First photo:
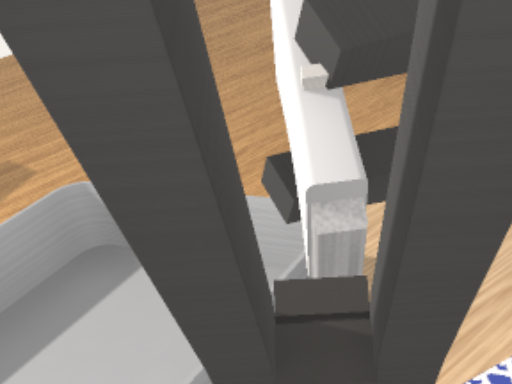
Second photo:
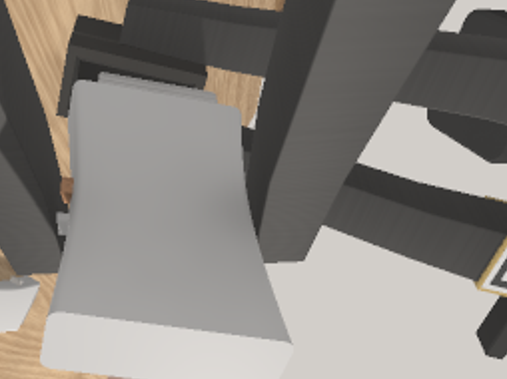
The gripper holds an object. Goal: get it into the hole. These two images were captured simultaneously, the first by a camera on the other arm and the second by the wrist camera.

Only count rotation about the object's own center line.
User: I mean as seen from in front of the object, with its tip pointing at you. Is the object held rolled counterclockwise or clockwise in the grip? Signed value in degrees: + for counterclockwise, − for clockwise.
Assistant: 15

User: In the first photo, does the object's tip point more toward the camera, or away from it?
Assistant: toward
